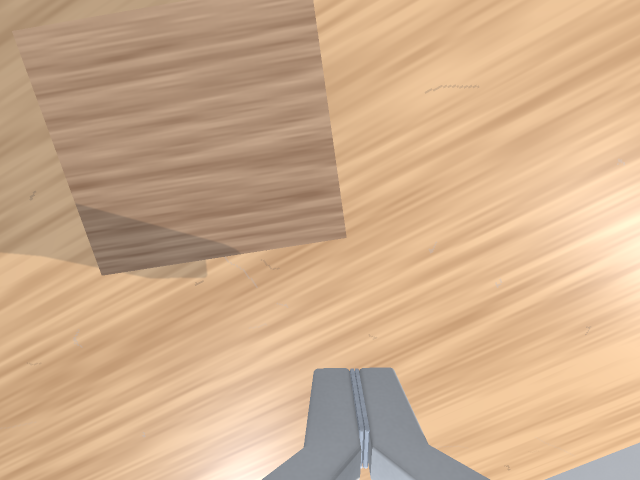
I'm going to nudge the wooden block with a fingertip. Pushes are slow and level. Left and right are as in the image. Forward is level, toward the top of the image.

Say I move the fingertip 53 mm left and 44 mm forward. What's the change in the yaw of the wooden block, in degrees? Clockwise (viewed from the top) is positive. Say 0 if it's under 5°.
30

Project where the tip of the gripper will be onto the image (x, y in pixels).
(105, 213)
